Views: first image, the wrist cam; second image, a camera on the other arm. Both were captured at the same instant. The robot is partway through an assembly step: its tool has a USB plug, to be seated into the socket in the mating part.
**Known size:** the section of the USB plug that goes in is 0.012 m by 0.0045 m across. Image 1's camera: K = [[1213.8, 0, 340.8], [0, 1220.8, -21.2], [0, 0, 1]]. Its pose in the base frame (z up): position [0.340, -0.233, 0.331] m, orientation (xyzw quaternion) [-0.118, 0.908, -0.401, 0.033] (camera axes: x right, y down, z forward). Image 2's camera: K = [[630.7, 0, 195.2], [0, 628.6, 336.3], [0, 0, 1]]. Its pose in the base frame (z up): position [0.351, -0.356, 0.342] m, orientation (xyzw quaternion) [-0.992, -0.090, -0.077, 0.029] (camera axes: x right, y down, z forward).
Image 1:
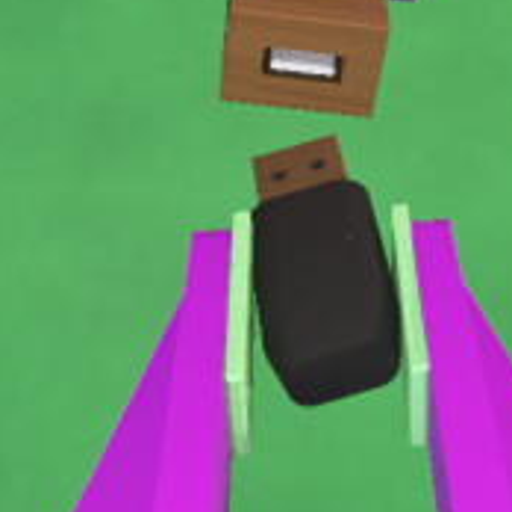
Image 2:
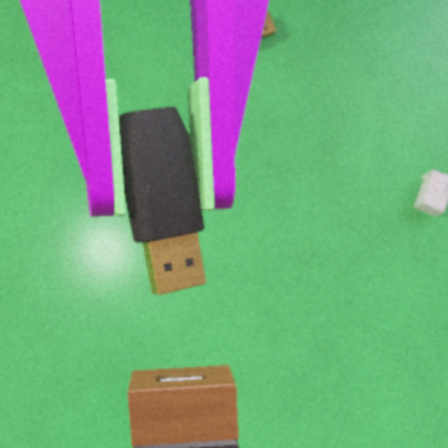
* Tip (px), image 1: x=297, y=157
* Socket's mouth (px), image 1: x=303, y=65
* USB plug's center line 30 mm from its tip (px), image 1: x=330, y=315
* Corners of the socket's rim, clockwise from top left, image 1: x=264, y=46, x=347, y=56, x=341, y=84, x=260, y=74
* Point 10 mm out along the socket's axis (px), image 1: x=304, y=102
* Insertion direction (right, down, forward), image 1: [-0.04, -0.47, 0.88]
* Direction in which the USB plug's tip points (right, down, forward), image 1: [-0.16, -0.48, 0.86]
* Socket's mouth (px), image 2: x=181, y=376
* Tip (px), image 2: x=179, y=289
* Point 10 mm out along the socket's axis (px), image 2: x=178, y=334
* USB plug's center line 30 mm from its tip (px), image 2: x=154, y=154
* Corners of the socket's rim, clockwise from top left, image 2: x=154, y=375, x=207, y=372, x=209, y=378, x=153, y=381
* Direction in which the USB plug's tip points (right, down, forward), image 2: [0.17, 0.96, 0.22]
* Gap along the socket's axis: 2.0 cm
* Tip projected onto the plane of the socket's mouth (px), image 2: x=184, y=373
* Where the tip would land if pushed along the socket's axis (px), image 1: x=296, y=77
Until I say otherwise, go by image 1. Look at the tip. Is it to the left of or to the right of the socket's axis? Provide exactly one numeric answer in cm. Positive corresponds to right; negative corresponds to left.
-0.1
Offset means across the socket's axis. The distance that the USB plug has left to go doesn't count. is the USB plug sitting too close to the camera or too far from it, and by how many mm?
too far from the camera, 2 mm
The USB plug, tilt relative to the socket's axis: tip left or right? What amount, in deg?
Left, 7 deg
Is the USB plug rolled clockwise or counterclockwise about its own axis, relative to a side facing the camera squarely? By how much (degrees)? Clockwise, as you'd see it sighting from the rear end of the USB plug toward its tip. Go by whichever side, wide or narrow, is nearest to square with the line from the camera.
Counterclockwise, 5 deg
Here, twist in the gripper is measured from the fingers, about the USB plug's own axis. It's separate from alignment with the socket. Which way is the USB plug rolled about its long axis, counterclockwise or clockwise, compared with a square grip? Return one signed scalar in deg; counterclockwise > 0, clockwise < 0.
12
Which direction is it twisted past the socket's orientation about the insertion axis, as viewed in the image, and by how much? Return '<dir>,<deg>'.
counterclockwise,23
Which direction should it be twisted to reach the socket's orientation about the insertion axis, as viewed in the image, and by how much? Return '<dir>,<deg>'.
clockwise,23
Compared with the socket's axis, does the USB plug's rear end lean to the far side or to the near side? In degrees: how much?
Far side, 1 deg
